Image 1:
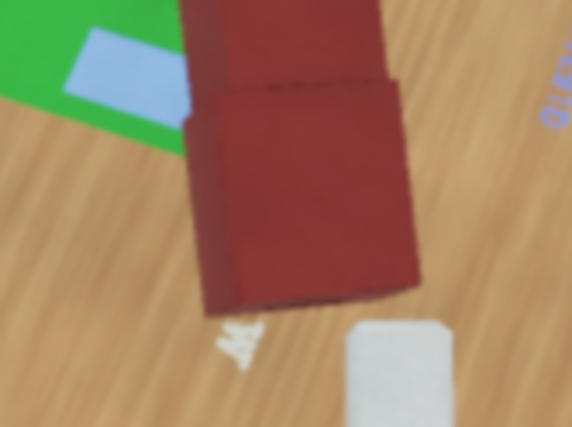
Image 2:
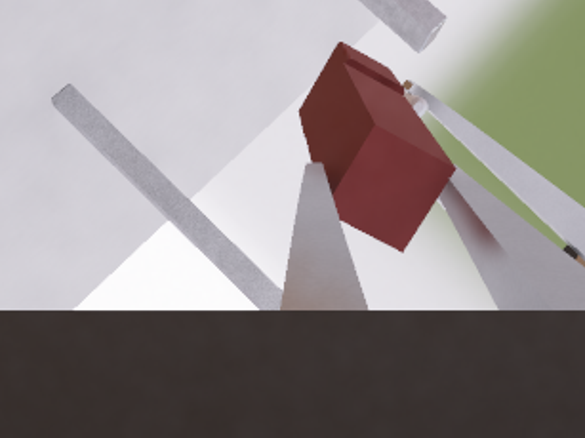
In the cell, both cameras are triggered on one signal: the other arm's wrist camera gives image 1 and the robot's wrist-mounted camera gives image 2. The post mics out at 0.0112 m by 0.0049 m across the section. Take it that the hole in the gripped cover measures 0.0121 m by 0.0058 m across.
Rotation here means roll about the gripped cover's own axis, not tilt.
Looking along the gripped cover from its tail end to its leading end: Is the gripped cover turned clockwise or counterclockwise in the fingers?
Clockwise

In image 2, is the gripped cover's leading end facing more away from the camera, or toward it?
Away

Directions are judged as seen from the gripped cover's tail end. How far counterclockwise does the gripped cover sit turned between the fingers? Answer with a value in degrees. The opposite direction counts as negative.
-28
